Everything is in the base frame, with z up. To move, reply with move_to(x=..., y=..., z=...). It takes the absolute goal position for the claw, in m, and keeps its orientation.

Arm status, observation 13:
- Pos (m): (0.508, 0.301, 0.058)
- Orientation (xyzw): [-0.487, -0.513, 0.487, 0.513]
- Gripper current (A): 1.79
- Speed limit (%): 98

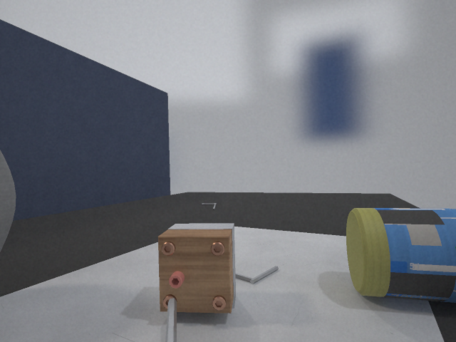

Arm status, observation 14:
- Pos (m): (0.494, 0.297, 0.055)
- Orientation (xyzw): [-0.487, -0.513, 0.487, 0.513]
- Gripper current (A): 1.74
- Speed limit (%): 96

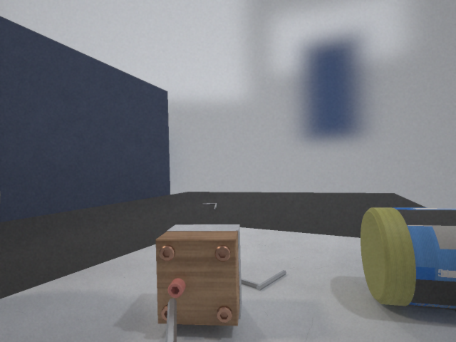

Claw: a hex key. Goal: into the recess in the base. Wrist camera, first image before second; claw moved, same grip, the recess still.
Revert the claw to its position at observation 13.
move_to(x=0.508, y=0.301, z=0.058)
